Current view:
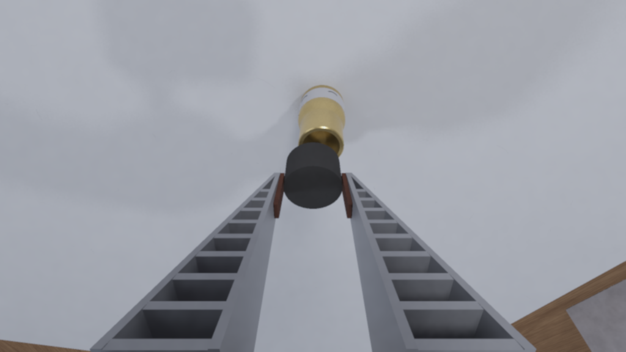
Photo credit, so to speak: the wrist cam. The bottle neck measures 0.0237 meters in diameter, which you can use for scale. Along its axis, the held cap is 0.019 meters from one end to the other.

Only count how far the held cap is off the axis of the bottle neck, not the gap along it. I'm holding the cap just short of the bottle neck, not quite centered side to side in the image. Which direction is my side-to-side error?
Leftward.
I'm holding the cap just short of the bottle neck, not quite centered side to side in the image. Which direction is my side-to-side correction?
Rightward.
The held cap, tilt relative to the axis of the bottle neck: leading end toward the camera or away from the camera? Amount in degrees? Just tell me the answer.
0 degrees
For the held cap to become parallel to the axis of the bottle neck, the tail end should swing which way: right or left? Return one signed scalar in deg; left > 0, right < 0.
+2
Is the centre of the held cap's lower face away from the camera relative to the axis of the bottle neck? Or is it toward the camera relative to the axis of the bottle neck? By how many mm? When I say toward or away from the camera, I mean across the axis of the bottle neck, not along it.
away, 8.0 mm
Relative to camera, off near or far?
Far
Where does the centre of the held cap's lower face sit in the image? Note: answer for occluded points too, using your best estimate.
(312, 164)
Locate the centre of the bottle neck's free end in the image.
(320, 147)
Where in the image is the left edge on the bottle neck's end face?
(298, 146)
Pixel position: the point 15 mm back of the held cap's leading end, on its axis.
(312, 183)
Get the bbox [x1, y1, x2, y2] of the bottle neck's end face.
[299, 128, 343, 164]
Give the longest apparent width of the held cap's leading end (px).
53 px
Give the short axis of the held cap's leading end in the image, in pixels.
42 px
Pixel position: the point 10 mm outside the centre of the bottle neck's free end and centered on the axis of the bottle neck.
(320, 158)
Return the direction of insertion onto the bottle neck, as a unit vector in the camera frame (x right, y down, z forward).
[0.04, -0.66, 0.75]
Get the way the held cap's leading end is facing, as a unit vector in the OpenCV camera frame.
[0.00, -0.65, 0.76]
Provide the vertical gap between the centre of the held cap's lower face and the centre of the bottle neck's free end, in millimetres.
4.4 mm
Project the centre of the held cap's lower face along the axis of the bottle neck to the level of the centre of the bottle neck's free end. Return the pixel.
(313, 159)
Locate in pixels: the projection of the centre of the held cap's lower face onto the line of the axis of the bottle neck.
(320, 152)
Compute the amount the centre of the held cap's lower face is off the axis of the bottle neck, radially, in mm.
8.9 mm
